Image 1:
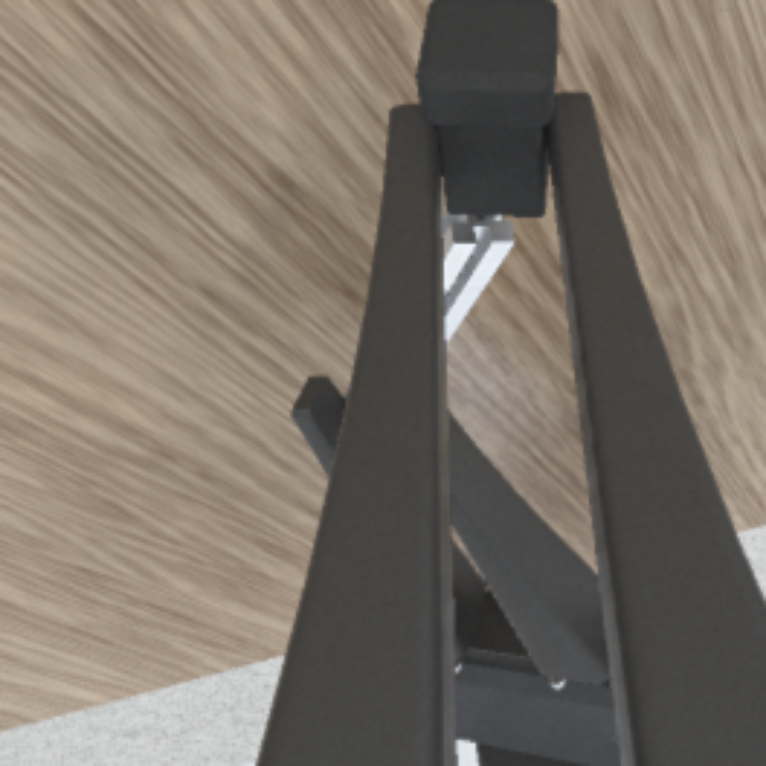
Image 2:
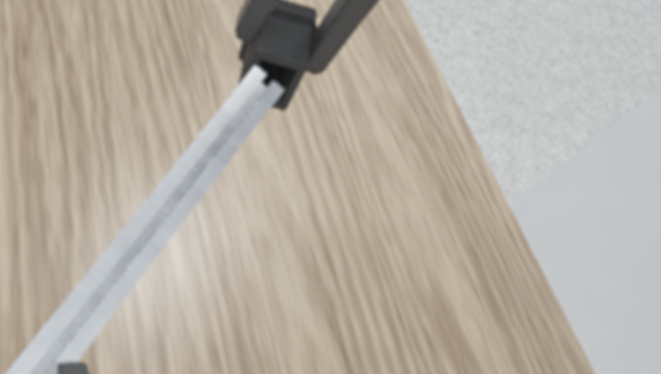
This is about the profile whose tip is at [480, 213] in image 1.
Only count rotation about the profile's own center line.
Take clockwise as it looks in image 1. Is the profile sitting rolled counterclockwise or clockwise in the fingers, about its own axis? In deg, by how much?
counterclockwise, 20°
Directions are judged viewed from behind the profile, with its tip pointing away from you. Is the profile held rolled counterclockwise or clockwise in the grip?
clockwise
